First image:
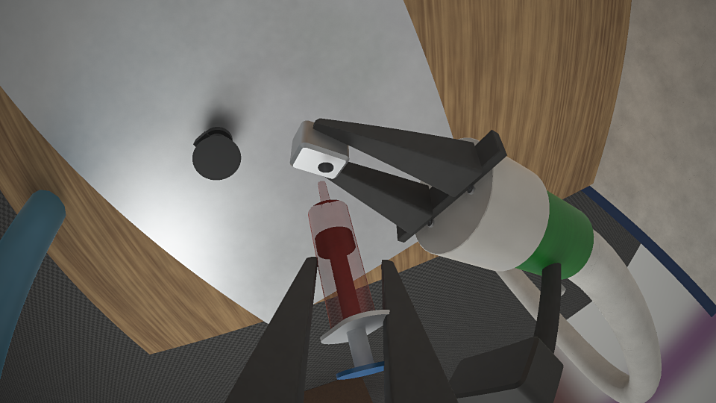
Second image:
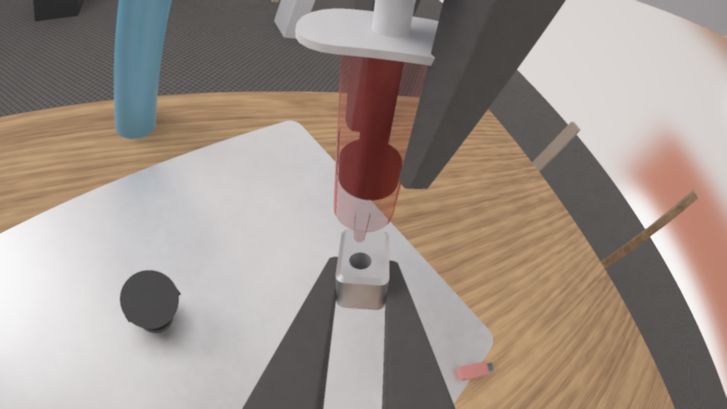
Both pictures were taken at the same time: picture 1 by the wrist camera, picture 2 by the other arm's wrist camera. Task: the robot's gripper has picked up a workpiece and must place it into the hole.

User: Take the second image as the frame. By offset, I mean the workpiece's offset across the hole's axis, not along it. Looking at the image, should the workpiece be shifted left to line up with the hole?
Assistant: No

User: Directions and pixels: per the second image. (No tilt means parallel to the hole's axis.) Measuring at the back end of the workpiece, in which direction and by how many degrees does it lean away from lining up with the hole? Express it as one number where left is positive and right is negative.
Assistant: -3°

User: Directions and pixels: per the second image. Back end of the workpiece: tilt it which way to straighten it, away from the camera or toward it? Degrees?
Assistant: Away from the camera, 10°

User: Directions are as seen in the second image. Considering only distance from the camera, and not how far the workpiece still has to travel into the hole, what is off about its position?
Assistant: It is too far from the camera

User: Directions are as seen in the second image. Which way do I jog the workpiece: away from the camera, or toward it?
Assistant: toward

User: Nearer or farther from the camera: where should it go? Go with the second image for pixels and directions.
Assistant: nearer
